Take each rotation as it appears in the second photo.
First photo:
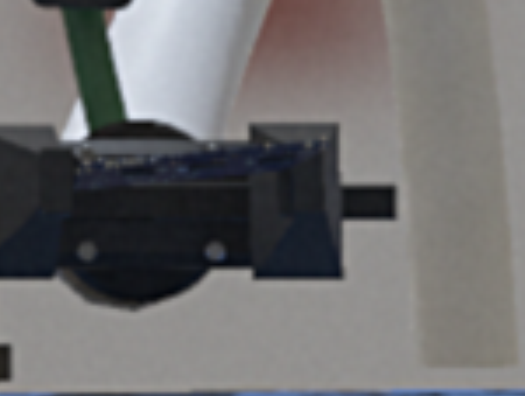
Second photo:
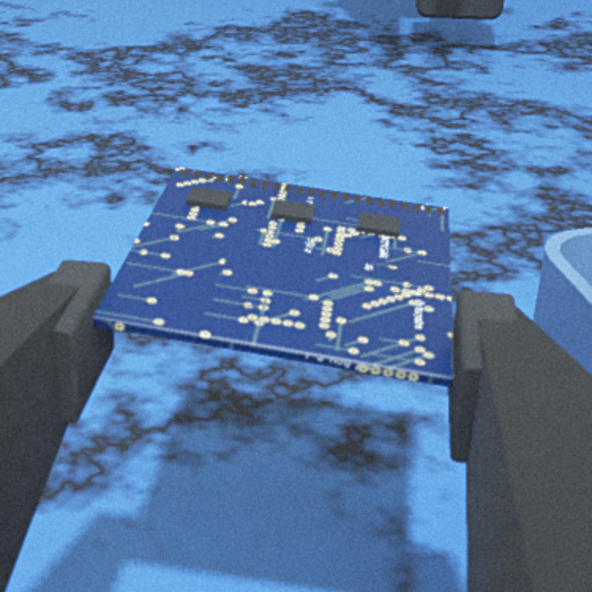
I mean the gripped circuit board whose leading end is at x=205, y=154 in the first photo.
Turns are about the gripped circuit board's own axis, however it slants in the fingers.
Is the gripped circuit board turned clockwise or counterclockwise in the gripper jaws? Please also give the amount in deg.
Clockwise, 5°
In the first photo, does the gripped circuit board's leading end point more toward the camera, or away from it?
Toward
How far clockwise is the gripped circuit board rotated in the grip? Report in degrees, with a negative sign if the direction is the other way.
5
